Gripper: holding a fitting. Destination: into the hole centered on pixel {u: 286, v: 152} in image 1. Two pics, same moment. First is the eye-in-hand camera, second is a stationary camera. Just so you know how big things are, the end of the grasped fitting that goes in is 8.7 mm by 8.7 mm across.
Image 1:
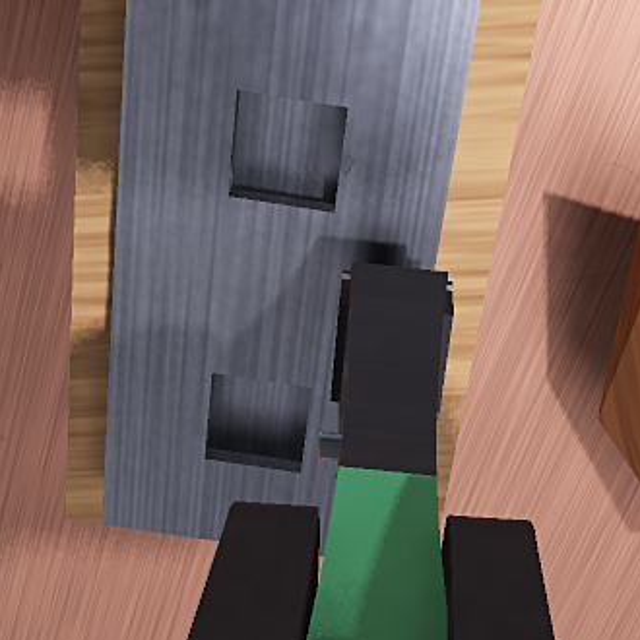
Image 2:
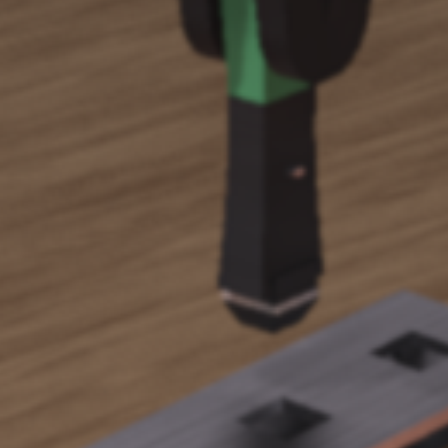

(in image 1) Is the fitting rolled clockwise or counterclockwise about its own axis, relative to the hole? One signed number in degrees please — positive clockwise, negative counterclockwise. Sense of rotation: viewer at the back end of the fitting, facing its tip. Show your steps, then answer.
Across its tip, its midline runs from (359,303) to (427,310)
Matched to the hole, that would run from (359,302) to (427,312)
So it's rolled about 2° counterclockwise
Answer: -2
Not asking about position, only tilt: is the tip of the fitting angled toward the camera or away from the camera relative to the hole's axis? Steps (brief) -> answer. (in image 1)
If it were straight, the fitting would be seen about 24° from end-on
It's seen about 27° from end-on
Its back end leans 27 - 24 = 3° away from the camera, so its tip points toward the camera
Answer: toward
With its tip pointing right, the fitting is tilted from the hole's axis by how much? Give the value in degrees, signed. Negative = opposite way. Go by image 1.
-2
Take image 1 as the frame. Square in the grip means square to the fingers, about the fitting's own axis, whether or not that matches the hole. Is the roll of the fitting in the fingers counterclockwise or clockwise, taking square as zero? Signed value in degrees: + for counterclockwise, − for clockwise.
-3
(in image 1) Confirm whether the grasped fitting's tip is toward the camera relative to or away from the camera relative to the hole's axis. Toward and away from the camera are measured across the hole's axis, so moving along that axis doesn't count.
away
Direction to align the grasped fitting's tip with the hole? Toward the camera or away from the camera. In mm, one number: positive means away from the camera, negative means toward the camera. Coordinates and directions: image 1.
-8.4
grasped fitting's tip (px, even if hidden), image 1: (393,307)
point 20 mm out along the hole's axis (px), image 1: (254,240)
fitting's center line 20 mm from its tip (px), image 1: (385,438)
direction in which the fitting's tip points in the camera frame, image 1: [0.01, -0.55, 0.83]
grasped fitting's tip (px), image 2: (270,323)
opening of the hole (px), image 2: (284,418)
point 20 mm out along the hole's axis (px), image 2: (282,275)
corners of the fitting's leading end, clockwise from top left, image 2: (239,324), (267,311), (301,322), (273,334)
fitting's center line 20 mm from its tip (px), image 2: (271,177)
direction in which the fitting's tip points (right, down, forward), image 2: [0.00, 0.93, 0.37]
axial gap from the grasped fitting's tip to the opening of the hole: 6.8 mm
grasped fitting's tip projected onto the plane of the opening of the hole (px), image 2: (271,370)
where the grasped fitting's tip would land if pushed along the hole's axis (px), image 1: (397,275)
